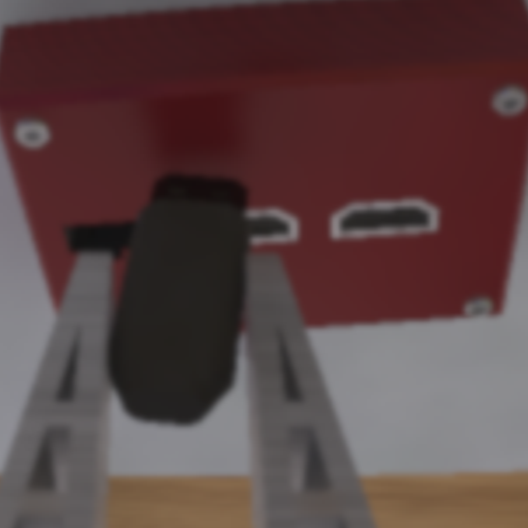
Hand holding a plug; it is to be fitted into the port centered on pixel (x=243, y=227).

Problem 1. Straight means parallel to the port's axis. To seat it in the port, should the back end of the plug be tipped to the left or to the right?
right

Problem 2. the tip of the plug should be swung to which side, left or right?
left

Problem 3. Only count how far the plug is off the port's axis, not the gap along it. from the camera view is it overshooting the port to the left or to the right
to the left

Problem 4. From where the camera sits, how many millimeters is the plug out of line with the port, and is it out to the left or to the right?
6.1 mm, to the left

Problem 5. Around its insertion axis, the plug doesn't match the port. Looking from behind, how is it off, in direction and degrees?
Clockwise by 6°

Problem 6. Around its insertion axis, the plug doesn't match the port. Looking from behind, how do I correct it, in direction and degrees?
Counter-clockwise by 6°

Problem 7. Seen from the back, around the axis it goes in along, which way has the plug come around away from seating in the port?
Clockwise

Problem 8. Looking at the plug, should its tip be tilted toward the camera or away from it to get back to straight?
toward

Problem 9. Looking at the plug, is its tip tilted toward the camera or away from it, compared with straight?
away

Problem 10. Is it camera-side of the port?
Yes.

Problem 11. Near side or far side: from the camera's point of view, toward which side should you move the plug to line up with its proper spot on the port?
Far side
